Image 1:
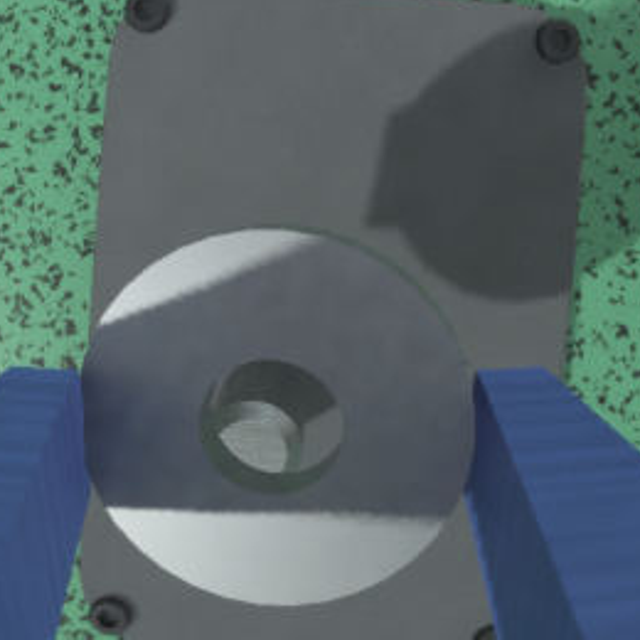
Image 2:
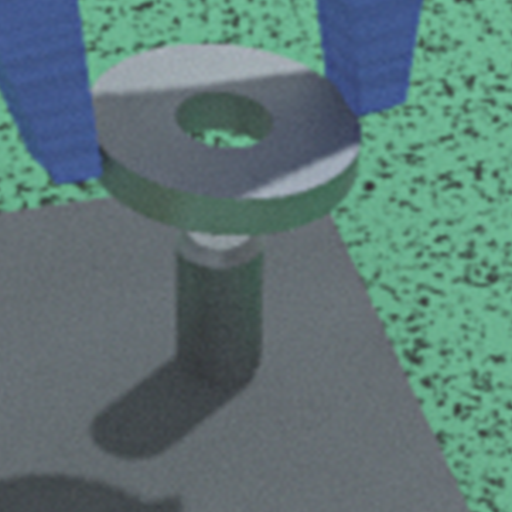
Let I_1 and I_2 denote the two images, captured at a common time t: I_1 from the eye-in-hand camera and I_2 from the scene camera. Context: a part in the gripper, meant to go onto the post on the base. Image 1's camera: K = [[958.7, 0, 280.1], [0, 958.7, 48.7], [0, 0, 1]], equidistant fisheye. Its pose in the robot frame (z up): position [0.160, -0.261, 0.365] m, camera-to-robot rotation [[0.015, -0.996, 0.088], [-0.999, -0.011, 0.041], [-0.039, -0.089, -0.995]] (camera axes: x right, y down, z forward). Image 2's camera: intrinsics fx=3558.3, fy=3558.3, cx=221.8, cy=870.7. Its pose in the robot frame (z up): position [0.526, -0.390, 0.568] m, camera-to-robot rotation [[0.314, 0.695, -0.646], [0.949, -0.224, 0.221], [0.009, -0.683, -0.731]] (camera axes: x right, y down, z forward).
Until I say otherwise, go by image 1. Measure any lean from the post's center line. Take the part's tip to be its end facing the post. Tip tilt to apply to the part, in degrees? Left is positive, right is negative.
+5.2°
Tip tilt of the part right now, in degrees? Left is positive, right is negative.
-5.2°
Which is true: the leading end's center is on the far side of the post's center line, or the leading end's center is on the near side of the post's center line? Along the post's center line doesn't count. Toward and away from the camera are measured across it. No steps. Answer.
near side
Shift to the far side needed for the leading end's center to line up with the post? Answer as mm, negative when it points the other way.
13.3
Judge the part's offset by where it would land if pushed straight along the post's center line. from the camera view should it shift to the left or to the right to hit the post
to the left
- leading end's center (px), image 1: (279, 410)
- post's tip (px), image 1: (250, 454)
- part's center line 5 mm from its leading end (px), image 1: (272, 425)
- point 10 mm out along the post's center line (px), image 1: (244, 481)
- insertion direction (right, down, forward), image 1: [0.04, 0.09, 1.00]
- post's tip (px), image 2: (220, 229)
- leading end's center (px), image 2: (220, 157)
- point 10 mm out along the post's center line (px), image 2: (220, 173)
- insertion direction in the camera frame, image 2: [-0.01, 0.68, 0.73]
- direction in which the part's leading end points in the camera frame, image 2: [-0.10, 0.71, 0.70]
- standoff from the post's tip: 22.6 mm
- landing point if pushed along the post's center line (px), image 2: (218, 285)
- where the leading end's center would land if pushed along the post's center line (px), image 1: (286, 359)
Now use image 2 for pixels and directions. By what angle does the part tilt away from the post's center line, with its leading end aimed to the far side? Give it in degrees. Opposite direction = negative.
-2.2
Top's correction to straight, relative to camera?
2.2° toward the camera.
